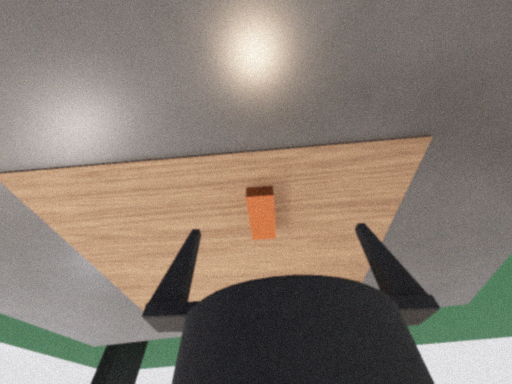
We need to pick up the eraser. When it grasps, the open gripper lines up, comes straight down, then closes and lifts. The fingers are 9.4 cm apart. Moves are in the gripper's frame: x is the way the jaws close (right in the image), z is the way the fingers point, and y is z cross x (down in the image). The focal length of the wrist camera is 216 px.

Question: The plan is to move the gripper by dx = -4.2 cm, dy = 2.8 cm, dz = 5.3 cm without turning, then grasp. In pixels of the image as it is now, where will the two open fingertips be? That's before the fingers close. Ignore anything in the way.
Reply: (170, 205) and (277, 201)

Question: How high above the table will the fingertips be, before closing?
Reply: 0.8 cm

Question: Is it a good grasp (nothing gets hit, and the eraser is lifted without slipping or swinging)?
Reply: No.

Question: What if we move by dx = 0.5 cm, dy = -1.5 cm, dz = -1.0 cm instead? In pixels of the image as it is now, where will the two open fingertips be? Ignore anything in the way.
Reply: (199, 228) and (380, 222)

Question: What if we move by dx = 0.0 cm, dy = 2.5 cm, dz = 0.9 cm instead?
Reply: (209, 243) and (341, 238)

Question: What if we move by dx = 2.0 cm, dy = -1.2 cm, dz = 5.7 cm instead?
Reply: (235, 161) and (359, 156)

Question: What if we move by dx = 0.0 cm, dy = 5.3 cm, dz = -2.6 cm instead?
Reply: (209, 311) and (349, 307)
